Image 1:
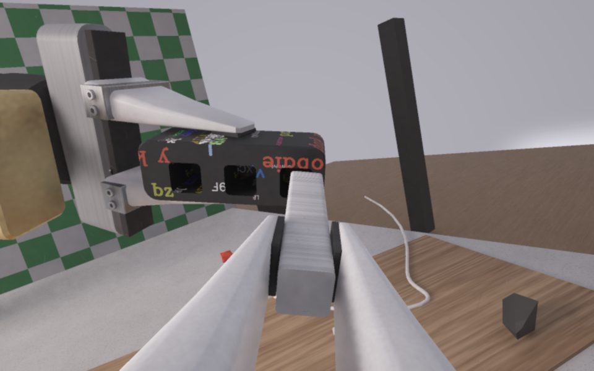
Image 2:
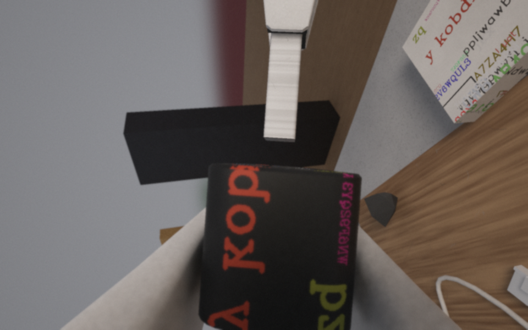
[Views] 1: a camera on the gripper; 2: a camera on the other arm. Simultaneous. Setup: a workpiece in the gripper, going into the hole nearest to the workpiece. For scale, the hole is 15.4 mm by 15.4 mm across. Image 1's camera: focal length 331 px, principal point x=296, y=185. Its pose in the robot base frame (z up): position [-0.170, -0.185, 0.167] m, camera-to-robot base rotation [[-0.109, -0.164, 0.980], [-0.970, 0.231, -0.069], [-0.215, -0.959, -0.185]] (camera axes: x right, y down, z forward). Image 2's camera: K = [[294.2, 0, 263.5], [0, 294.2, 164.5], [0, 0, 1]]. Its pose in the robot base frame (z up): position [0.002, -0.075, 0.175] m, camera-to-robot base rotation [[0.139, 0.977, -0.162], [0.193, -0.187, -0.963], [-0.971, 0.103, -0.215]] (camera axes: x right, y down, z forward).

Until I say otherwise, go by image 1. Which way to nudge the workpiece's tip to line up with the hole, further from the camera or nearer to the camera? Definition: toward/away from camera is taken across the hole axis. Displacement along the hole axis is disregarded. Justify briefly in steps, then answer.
Image 1: tip at x=305, y=186, hole at x=295, y=183
Image 2: tip at x=279, y=139, hole at x=285, y=166
Let g be the gap along the axis, d the offset away from image 1's camera, and s the offset to the right in image 1
s ≈ 4.5 mm
In image 1 it looks 0.7 mm out along the axis: 0.37 g + 0.93 d - 0.04 s = 0.7
In image 2 it looks 11.9 mm out along the axis: 1.0 g + 0.01 s = 11.9
Solving: g = 11.9 mm, d = -3.8 mm
Final answer: Further

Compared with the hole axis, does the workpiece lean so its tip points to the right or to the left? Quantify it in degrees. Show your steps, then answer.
Tip at x=305, y=186
50 mm back along its center line: x=304, y=250
If it were straight, that would be at x=299, y=250
The difference has a component of 5.3 px to the right
At about 3.41 px/mm, that's 5.3 / 3.41 = 1.6 mm
Its tail end leans asin(1.6 / 50) = 2° that way, so its tip points to the left
Final answer: 2 degrees left

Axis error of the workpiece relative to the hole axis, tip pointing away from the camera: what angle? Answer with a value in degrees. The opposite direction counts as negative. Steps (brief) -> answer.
If it were straight, the workpiece would be seen about 22° from end-on
It's seen about 22° from end-on
Its tail end leans 22 - 22 = 0°
Final answer: 0

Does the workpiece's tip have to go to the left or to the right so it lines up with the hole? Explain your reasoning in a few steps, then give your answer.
Tip at x=305, y=186, hole at x=295, y=183
Gap along the axis ≈ 11.8 mm
Pushed straight in, it lands at x=306, y=177
Its miss has a component of 9.6 px to the right
Scale that way ≈ 2.13 px/mm
Offset = 9.6 / 2.13 = 4.5 mm
Final answer: Left
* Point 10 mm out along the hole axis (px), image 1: x=294, y=191
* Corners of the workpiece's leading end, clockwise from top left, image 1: x=291, y=170, x=322, y=173, x=319, y=202, x=288, y=199
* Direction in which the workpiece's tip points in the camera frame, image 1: [0.03, -0.37, 0.93]
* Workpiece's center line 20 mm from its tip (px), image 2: x=282, y=95
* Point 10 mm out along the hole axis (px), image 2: x=287, y=143
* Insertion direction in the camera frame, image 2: [-0.07, 1.00, 0.01]
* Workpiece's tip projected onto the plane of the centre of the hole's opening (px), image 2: x=277, y=165

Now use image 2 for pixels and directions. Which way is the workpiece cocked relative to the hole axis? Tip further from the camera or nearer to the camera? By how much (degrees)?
2 degrees nearer
